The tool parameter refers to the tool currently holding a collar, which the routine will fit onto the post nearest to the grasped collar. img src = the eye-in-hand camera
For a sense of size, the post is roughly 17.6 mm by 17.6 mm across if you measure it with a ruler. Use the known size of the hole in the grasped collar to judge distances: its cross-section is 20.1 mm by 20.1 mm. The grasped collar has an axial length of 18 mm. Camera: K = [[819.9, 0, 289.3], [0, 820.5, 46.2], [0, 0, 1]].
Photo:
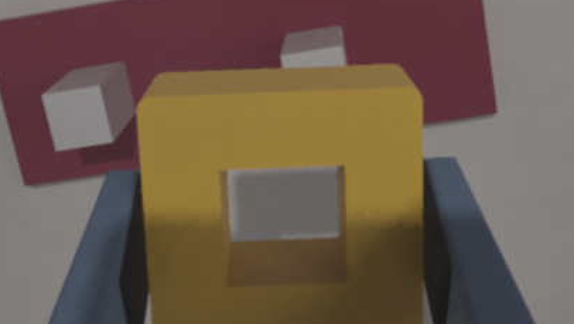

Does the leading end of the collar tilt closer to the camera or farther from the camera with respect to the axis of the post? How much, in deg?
Farther, 3°

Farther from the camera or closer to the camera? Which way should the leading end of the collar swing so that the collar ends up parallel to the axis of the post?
Closer

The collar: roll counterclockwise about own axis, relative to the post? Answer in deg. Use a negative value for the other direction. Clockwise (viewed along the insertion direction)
-8

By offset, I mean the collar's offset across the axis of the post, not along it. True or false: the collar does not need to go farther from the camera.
False

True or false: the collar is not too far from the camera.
True

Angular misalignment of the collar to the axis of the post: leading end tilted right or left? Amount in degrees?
Left, 4°

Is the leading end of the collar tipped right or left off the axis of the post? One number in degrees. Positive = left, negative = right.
+4
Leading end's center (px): (283, 187)
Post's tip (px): (316, 80)
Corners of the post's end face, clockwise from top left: (280, 55), (341, 45), (351, 104), (291, 114)
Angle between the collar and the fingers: 22°
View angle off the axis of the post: 15°
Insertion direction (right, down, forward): [0.05, -0.23, 0.97]
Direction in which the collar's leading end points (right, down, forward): [-0.02, -0.18, 0.98]
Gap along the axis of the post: 86 mm
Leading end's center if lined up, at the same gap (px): (307, 204)
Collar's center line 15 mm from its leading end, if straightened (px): (277, 223)
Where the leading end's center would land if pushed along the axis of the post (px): (300, 69)
